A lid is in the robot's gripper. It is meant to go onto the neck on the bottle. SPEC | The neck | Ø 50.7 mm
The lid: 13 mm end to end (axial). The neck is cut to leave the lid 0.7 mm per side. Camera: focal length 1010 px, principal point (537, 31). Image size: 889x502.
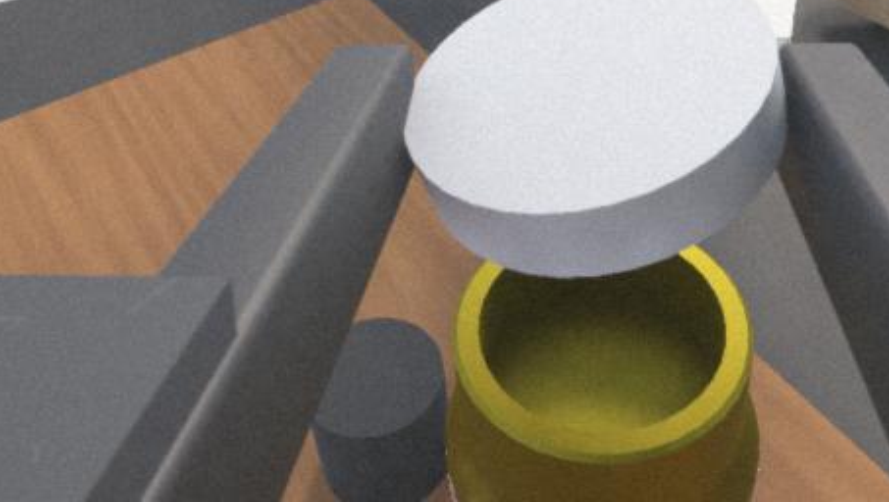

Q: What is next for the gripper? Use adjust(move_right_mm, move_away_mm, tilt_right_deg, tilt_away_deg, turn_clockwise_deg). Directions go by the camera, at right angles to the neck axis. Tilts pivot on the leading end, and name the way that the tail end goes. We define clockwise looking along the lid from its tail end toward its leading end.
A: adjust(-0.1, -7.4, 13, 1, 0)

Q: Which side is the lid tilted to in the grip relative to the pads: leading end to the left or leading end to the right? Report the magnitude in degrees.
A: right, 13°
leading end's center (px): (603, 134)
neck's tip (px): (601, 321)
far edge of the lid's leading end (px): (602, 28)
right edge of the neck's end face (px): (747, 325)
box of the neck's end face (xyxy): [457, 217, 747, 453]
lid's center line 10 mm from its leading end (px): (588, 85)
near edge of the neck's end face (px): (600, 453)
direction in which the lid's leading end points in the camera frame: [0.26, 0.79, 0.56]
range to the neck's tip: 17.7 cm
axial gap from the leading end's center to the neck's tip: 35.1 mm
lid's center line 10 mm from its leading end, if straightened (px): (603, 83)
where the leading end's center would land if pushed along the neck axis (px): (602, 287)
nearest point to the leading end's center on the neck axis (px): (602, 167)
